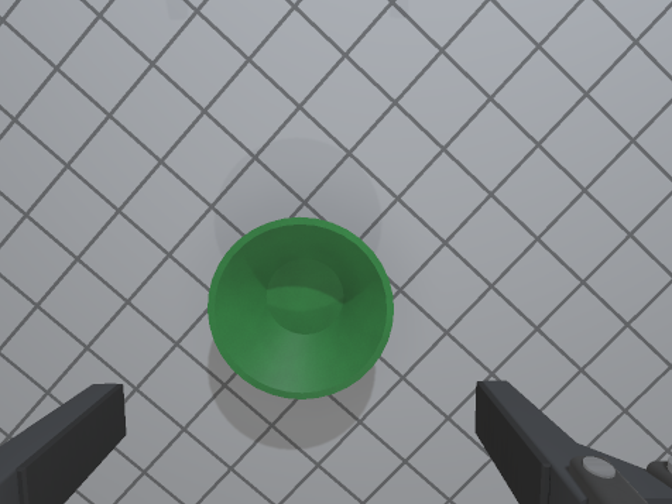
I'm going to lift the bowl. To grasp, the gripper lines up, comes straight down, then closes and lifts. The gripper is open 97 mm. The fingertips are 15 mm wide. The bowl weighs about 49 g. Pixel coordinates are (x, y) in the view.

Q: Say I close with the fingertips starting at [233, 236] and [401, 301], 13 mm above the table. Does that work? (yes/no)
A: yes
